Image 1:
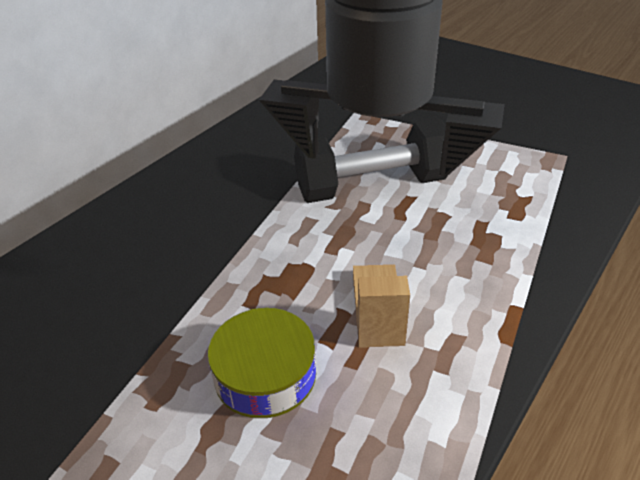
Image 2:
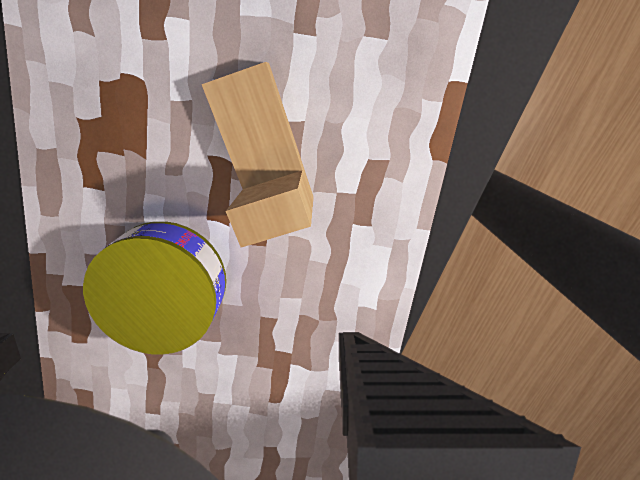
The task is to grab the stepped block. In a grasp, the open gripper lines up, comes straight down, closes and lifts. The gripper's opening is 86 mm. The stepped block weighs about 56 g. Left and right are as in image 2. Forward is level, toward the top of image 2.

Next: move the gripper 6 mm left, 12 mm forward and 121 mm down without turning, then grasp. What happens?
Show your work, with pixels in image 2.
Open fingertips: (159, 193) and (320, 192)
Their height above the table: 58 mm
Way in: clear.
The fingers overlap it by 5 mm from their tips.
They only catch its edge, so the first finger pushes it aside.
Answer: A finger catches its edge, and pushes it aside.
